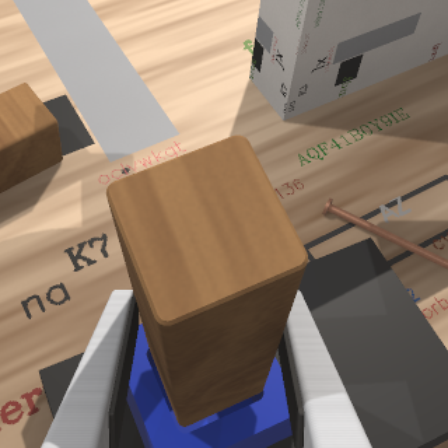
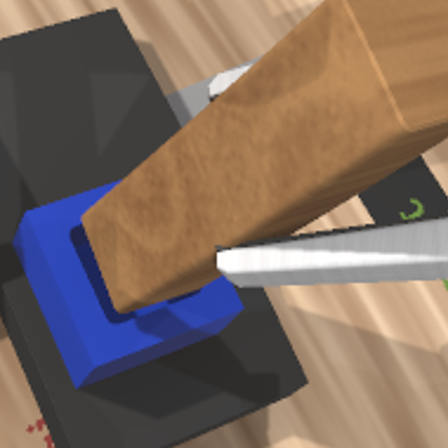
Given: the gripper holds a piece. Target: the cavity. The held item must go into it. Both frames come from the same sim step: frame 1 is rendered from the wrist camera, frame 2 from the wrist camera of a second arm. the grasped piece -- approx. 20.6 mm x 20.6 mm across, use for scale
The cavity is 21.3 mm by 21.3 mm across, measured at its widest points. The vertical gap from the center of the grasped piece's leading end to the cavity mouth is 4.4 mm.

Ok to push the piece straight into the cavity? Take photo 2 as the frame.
Not yet. Swing the piece's back end 10.2 degrees left and 4.2 degrees up in the image, pivoting on its tip. Then guide it straight in.
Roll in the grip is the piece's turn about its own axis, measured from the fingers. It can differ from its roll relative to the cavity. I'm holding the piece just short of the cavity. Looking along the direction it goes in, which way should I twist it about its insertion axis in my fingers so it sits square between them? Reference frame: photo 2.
Clockwise
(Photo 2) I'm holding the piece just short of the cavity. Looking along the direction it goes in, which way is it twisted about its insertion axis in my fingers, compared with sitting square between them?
Counterclockwise
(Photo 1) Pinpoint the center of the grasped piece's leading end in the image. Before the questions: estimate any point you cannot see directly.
(205, 365)
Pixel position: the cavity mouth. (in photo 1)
(204, 372)
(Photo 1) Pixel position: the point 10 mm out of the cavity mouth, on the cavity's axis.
(206, 354)
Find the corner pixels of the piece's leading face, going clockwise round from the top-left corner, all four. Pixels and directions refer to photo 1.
(148, 341), (227, 307), (264, 388), (181, 426)
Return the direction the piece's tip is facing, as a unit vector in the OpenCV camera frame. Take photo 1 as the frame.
[0.00, 0.51, 0.86]
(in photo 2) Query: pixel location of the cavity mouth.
(136, 260)
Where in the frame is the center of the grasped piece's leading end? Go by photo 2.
(142, 251)
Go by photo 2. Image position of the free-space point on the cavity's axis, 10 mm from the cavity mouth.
(150, 240)
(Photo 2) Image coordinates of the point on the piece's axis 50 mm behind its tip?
(284, 150)
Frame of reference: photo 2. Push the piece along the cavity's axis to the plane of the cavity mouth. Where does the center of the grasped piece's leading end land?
(136, 260)
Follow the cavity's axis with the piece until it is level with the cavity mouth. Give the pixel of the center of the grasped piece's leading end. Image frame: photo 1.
(204, 372)
